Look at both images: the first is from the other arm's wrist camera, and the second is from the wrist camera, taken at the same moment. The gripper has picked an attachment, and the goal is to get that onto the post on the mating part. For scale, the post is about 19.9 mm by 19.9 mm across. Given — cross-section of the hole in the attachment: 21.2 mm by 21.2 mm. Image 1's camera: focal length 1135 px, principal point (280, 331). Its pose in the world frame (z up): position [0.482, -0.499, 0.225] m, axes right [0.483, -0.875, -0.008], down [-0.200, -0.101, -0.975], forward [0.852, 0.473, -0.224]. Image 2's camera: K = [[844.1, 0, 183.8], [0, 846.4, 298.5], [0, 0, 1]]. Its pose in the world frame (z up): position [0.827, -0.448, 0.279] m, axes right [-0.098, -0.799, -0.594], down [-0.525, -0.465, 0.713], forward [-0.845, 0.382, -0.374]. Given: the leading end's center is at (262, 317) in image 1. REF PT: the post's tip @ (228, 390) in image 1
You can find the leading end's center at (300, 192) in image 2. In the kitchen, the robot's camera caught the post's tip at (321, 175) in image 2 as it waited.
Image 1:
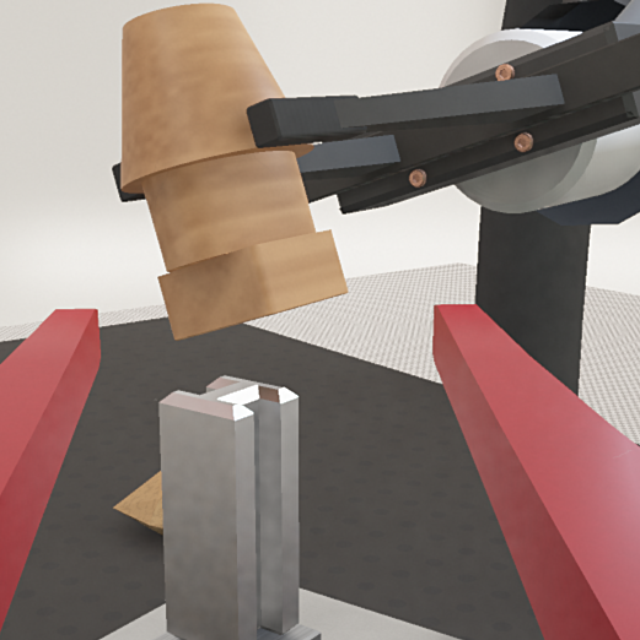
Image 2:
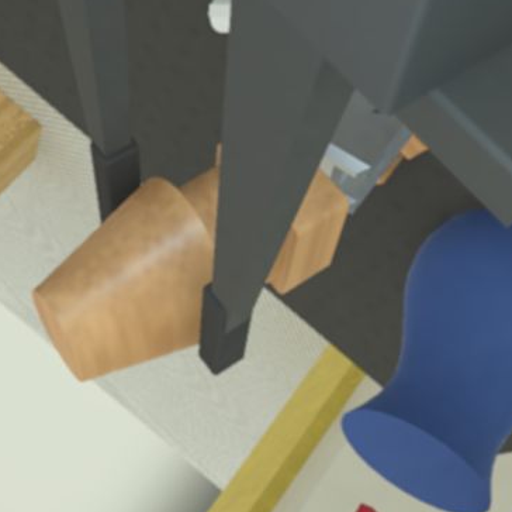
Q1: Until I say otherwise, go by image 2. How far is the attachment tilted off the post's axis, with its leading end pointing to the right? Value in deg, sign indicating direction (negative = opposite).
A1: 18.3

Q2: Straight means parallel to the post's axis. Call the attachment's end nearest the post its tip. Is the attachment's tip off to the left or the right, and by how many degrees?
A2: The right, 18.3°

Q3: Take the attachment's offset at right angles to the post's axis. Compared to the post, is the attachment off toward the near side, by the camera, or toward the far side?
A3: Toward the near side, 9.8 mm.

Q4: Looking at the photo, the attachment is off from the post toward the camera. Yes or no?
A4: Yes

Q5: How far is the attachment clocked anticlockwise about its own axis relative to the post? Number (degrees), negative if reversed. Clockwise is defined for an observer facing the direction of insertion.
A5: 1.2
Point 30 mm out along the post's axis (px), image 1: (226, 242)
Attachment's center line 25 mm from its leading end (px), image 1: (229, 199)
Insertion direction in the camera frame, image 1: [0.01, 0.97, 0.22]
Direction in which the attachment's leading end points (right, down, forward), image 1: [0.27, 0.96, 0.02]
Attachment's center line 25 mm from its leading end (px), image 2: (209, 247)
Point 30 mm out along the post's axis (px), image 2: (250, 263)
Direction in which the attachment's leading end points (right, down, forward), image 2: [0.82, -0.50, 0.27]
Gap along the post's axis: 13.5 mm
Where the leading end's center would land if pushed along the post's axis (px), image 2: (332, 153)
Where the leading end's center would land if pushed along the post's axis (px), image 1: (263, 380)

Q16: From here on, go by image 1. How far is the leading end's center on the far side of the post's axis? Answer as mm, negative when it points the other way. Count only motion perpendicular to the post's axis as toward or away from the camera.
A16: 6.9

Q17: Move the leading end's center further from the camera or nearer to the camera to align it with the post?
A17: Nearer
